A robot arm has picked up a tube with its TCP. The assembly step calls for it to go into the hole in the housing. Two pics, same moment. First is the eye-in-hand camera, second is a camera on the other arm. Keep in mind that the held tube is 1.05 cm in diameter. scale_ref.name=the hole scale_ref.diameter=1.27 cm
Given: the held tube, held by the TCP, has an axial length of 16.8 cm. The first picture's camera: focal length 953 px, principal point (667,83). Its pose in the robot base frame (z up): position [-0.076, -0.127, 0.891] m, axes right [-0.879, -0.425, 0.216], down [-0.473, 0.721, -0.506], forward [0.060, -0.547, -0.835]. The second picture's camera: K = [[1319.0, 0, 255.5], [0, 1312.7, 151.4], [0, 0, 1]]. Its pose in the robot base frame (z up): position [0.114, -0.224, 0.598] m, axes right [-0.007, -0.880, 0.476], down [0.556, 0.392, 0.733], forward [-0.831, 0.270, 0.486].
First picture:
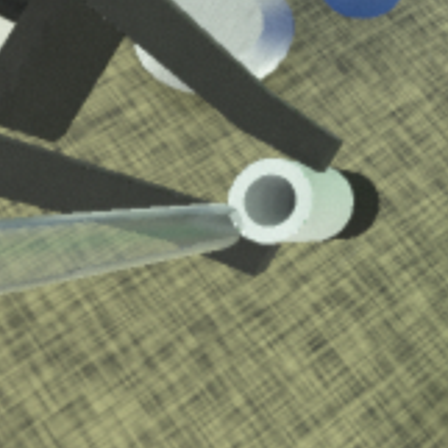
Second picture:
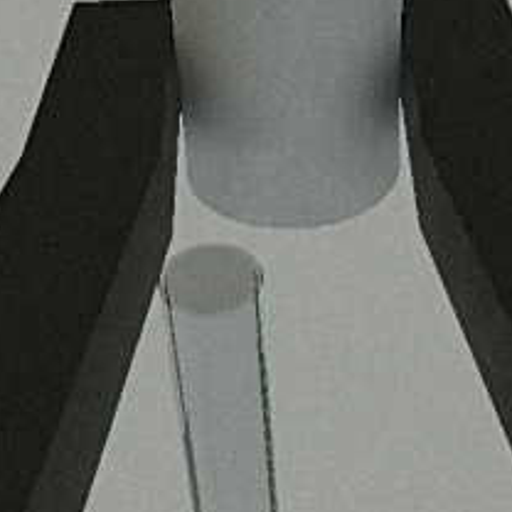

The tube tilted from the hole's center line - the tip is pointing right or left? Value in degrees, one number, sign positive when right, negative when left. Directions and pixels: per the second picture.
-1
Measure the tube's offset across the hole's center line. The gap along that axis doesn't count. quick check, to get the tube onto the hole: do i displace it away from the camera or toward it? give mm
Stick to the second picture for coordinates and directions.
away from the camera, 2.7 mm
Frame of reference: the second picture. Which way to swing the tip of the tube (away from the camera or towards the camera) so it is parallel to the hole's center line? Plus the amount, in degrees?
6 degrees away
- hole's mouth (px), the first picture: (270,200)
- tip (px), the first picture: (219,226)
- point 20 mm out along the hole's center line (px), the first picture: (233,198)
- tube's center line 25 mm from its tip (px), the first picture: (175,232)
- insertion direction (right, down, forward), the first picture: [-0.01, 0.14, 0.99]
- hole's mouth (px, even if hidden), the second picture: (293,168)
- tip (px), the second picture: (210,279)
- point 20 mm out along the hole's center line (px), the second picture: (299,324)
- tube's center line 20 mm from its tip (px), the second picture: (224,407)
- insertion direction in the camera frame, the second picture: [-0.05, -0.83, -0.55]
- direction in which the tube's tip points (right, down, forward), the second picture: [-0.06, -0.77, -0.64]
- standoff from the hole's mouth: 11.0 mm
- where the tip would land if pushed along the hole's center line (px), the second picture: (202,190)
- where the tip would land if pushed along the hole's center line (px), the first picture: (239,225)
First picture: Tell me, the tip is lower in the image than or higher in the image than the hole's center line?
lower
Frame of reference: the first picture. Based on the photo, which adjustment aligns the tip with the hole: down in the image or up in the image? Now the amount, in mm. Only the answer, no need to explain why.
6.2 mm up
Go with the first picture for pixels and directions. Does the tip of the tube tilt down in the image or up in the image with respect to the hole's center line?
up
